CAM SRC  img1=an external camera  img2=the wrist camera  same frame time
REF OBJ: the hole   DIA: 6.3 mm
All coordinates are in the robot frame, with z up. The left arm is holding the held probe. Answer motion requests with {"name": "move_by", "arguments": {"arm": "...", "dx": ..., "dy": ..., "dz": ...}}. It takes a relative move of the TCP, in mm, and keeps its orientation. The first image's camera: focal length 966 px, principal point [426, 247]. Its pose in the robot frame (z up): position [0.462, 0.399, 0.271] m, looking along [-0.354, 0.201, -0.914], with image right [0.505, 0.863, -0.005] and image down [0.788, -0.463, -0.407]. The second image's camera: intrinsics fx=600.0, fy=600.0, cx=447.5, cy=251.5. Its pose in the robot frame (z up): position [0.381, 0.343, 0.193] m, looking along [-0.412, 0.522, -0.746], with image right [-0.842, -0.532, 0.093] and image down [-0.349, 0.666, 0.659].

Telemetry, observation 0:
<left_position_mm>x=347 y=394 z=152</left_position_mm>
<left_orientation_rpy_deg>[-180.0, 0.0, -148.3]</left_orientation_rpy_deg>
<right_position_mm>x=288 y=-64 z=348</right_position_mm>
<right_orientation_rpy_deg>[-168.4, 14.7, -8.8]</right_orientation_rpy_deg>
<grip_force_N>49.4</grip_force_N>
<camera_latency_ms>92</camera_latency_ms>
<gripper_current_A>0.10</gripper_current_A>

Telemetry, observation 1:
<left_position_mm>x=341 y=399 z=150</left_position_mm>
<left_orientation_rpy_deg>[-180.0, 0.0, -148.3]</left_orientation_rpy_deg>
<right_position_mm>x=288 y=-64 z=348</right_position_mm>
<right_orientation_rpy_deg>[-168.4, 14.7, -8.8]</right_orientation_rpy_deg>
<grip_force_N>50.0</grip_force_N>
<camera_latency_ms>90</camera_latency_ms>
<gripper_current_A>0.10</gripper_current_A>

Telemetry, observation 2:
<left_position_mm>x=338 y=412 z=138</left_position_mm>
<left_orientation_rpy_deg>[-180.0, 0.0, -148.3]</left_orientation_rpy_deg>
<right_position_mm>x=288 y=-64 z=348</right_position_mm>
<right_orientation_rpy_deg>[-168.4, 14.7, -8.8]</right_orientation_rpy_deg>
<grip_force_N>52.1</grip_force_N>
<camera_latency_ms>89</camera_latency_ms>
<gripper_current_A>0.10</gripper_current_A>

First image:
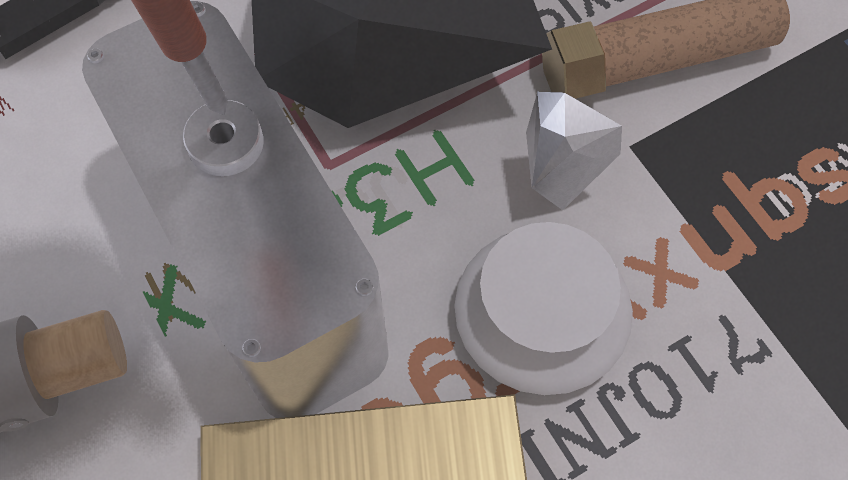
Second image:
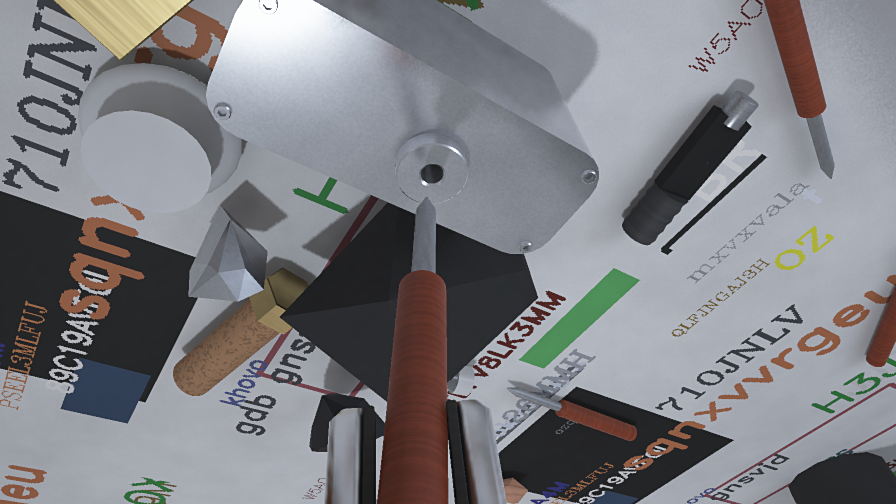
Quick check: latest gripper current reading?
0.10 A
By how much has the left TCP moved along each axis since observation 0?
x=-9 y=18 z=-14
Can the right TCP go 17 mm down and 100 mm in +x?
{"name": "move_by", "arguments": {"arm": "right", "dx": 100, "dy": 0, "dz": -17}}
